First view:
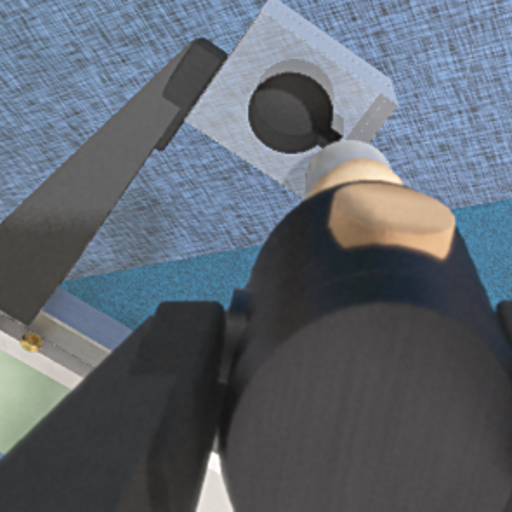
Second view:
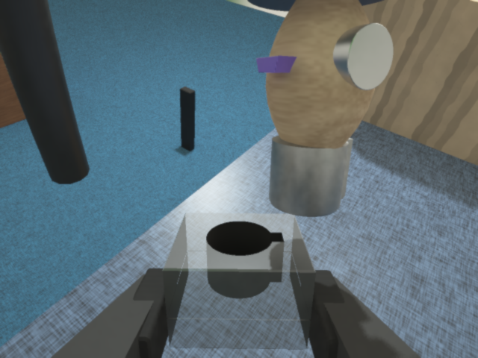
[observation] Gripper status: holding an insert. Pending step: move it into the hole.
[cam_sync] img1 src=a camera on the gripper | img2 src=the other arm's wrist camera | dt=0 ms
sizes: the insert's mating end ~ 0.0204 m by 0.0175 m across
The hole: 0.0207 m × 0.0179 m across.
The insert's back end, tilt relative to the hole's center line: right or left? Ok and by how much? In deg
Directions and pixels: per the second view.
0°

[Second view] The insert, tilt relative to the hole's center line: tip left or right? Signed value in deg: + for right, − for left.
0
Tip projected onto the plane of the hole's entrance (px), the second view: (300, 240)
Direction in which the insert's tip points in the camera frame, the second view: [-0.02, 0.95, 0.32]

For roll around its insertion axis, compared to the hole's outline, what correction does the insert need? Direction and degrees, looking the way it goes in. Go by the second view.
Clockwise 26°

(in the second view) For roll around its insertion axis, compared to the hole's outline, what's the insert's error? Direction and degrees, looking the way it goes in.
Counterclockwise 26°
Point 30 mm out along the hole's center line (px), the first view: (277, 164)
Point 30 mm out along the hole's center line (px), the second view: (240, 125)
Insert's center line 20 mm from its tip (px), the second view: (310, 122)
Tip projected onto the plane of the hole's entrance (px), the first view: (348, 161)
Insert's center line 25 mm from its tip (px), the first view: (354, 237)
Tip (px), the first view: (349, 180)
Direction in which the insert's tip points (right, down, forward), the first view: [-0.02, -0.25, 0.97]
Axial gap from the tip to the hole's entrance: 11 mm
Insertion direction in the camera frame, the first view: [0.00, -0.26, 0.97]
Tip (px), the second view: (303, 202)
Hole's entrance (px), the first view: (290, 113)

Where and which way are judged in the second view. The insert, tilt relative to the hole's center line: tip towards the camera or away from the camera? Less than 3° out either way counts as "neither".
neither

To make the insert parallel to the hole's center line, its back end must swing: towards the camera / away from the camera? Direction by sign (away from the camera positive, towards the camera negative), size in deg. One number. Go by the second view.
-1
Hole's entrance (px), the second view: (239, 236)
